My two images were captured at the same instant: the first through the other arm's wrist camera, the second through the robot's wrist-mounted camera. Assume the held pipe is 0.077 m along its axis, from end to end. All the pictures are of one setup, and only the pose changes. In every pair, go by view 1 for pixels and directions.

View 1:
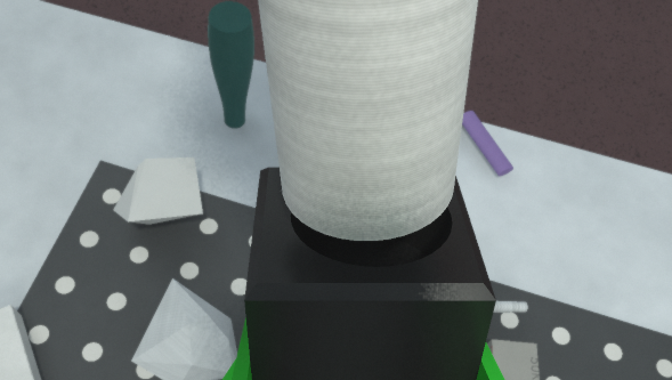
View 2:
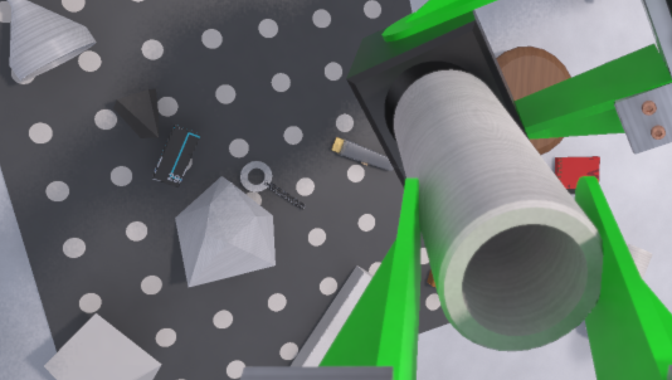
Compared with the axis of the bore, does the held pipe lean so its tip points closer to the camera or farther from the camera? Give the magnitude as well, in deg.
7° farther
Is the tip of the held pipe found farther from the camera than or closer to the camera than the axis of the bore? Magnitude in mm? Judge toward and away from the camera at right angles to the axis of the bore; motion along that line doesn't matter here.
3 mm closer
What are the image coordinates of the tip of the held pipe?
(367, 181)

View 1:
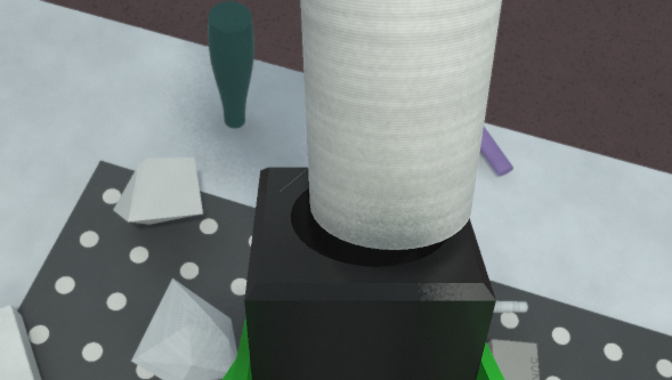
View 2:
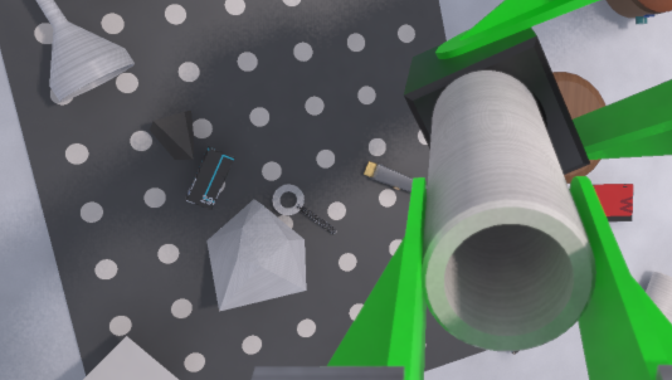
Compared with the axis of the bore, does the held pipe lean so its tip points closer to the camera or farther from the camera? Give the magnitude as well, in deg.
1° closer
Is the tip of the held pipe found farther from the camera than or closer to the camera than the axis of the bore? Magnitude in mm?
2 mm farther
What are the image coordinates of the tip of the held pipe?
(390, 201)

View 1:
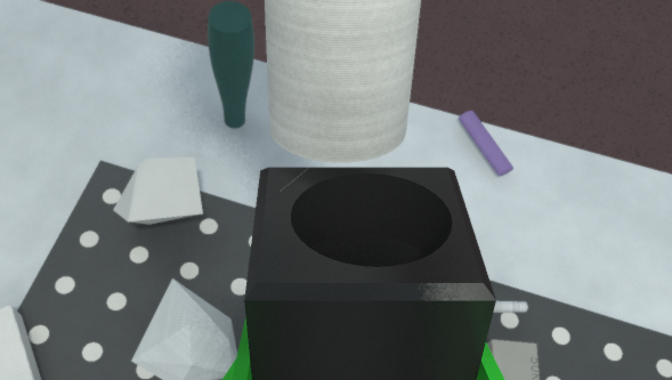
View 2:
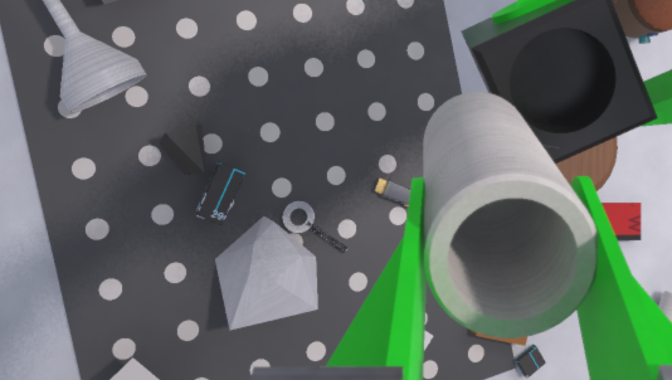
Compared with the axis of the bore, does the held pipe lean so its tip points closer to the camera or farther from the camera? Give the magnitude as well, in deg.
0°
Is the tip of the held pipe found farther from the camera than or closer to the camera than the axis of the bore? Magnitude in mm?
27 mm farther
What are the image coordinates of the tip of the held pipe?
(337, 127)

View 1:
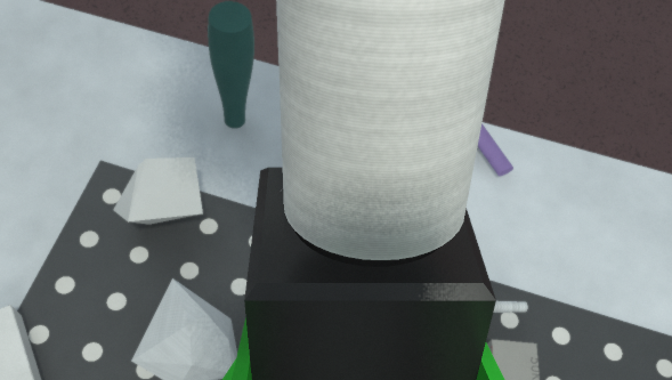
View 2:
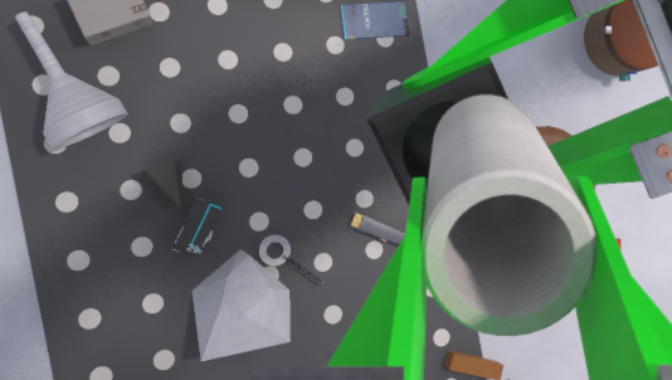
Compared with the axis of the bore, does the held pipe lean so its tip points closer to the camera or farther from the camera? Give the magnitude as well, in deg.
0°
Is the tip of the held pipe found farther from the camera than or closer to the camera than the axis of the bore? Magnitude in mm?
9 mm closer
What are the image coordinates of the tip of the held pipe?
(373, 203)

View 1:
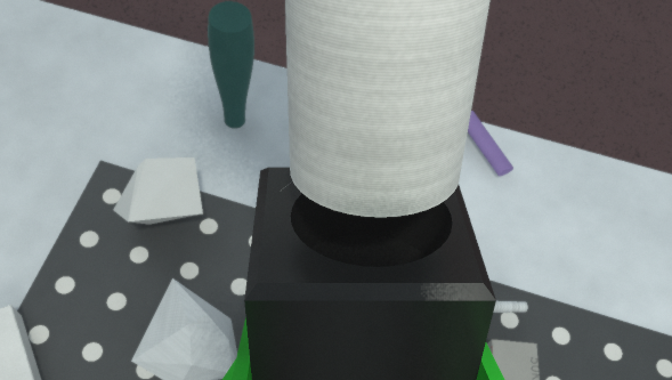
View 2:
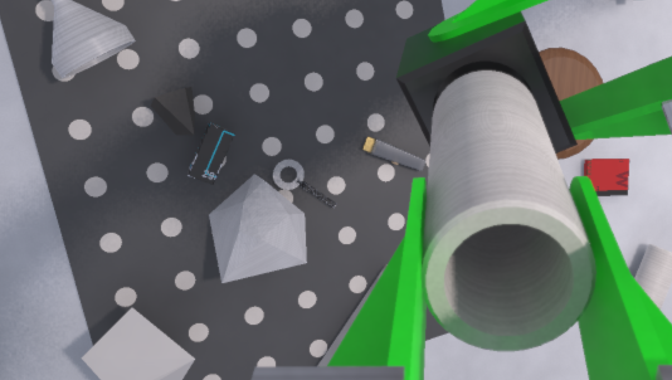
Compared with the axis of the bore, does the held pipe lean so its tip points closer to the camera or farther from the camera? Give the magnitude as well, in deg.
0°
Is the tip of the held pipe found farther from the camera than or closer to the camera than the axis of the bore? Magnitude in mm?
0 mm
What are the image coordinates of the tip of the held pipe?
(374, 168)

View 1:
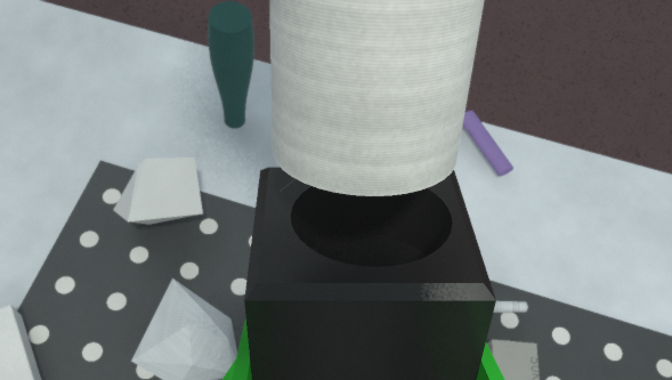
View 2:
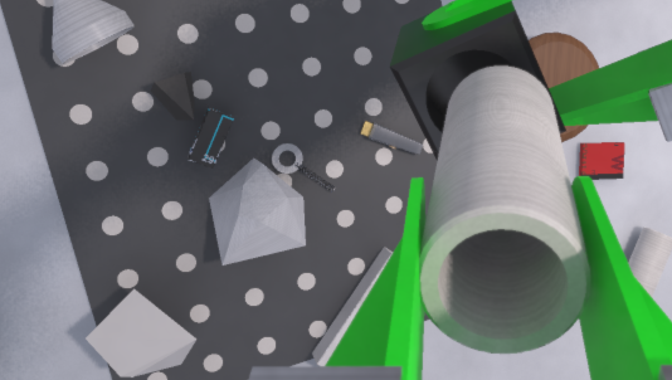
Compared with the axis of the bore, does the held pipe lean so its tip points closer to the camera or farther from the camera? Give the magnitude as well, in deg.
3° closer
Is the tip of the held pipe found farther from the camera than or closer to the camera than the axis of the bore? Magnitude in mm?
6 mm closer
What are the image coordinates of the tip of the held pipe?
(364, 150)
